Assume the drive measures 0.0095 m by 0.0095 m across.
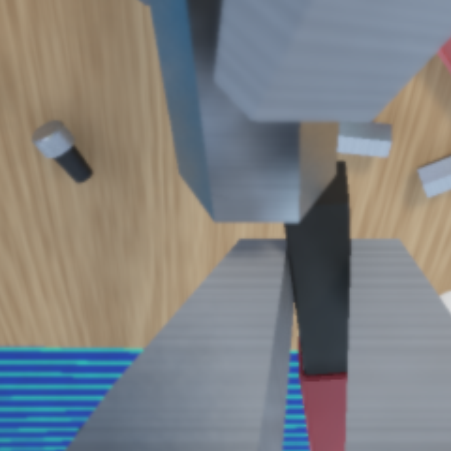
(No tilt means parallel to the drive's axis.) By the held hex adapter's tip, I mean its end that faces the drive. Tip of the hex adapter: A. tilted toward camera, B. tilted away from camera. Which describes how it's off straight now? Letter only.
B
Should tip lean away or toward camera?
toward
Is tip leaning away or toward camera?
away
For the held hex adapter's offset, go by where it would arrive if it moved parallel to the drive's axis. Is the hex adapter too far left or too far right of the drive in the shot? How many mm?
Left, 7 mm
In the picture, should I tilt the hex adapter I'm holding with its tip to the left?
No
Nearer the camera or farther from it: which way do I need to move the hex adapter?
Farther from it.
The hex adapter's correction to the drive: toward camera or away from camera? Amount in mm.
Away from camera, 3 mm.
